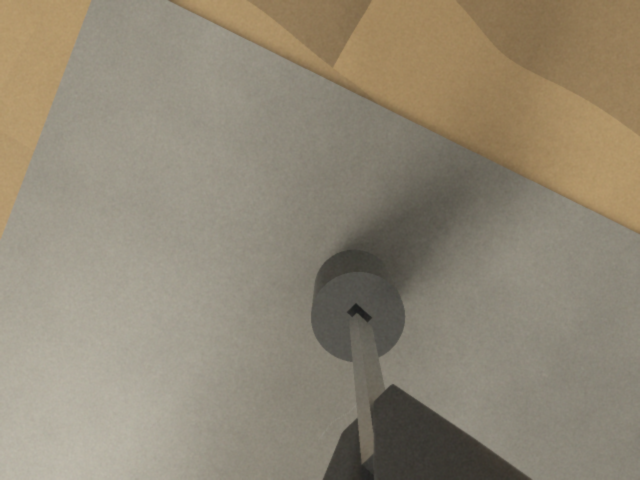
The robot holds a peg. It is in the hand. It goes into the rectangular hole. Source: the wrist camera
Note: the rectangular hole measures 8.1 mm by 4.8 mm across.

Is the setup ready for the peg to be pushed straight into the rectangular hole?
Yes. It's lined up and straight, so slide it straight in.
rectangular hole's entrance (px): (359, 315)
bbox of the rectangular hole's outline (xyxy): [346, 302, 372, 327]
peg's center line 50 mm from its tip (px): (370, 389)
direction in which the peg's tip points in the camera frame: [0.02, -0.18, 0.98]
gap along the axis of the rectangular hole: 9.9 mm
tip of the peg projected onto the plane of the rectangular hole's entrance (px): (359, 314)
